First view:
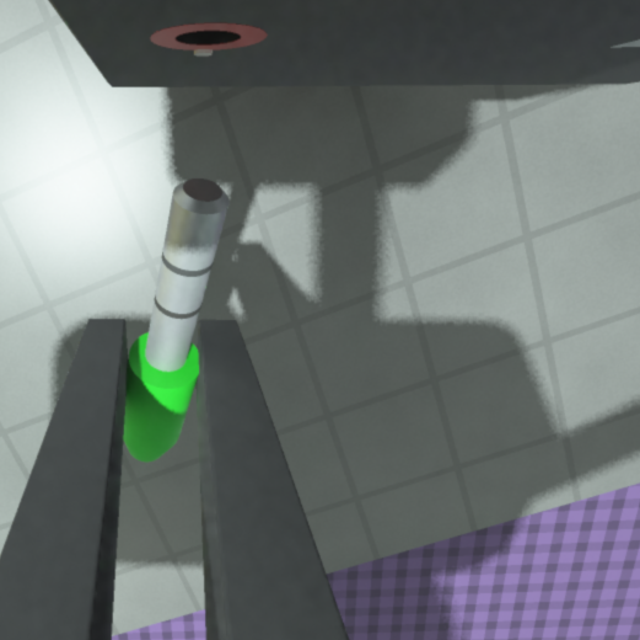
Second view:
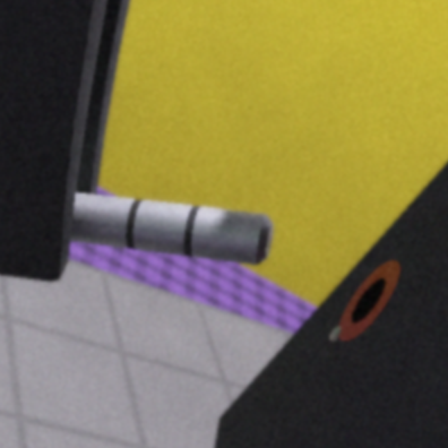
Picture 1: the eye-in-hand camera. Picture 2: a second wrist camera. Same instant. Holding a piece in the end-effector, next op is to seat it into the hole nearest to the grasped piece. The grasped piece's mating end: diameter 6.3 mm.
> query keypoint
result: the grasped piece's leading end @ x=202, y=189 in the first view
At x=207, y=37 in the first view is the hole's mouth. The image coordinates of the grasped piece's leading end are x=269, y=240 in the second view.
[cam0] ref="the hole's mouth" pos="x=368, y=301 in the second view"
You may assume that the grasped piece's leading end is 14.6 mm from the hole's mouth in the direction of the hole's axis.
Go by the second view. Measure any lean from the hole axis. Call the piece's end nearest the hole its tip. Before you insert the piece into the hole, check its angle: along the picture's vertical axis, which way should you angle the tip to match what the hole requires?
Down
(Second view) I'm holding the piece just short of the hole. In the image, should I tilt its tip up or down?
Down
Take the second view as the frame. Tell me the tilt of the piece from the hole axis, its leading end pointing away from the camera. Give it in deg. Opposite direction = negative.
-20
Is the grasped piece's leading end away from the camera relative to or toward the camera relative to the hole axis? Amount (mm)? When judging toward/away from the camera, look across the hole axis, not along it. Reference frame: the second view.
0.0 mm
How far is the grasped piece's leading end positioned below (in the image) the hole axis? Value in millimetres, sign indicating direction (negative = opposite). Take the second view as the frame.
0.0
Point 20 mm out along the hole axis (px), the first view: x=200, y=239
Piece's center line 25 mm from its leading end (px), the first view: x=169, y=337
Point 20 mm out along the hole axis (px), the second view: x=232, y=218
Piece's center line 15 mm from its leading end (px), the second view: x=151, y=226
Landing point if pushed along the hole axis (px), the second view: x=368, y=301
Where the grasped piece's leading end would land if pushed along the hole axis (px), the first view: x=207, y=37
